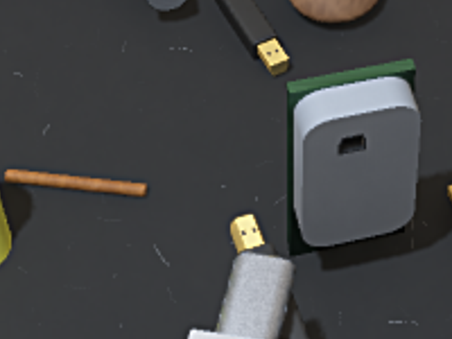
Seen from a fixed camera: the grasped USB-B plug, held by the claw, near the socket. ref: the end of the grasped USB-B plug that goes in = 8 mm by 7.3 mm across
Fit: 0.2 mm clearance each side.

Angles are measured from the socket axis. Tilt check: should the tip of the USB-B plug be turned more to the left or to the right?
right
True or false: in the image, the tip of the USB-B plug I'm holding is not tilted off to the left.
False
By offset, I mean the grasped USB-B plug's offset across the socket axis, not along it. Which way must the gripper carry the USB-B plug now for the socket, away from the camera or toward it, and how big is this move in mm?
Away from the camera, 14.0 mm.
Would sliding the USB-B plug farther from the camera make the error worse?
No
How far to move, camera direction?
14.0 mm away from the camera.
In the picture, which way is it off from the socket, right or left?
left
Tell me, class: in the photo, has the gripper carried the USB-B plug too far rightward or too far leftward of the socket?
It has carried it too far leftward.
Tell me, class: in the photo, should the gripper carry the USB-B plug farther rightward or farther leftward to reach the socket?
It should carry it farther rightward.
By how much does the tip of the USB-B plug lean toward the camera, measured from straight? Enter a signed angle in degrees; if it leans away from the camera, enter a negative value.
9°
